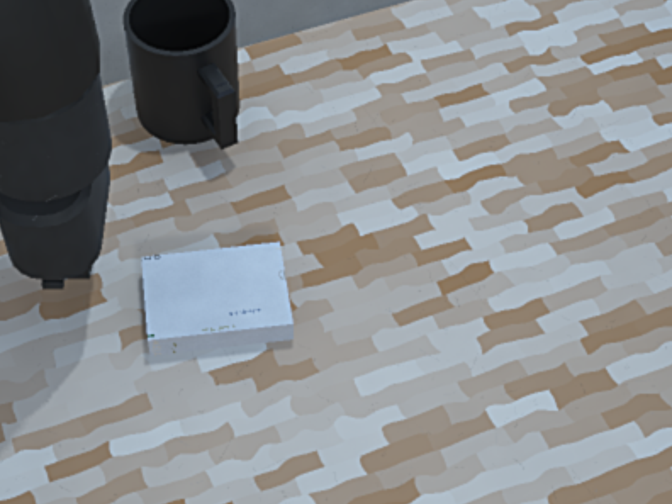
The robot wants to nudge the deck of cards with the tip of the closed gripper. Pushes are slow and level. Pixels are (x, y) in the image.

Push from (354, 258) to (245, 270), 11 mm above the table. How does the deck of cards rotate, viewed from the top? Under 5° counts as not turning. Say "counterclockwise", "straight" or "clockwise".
counterclockwise

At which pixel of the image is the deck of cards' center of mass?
(216, 297)

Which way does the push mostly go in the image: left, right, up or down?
left
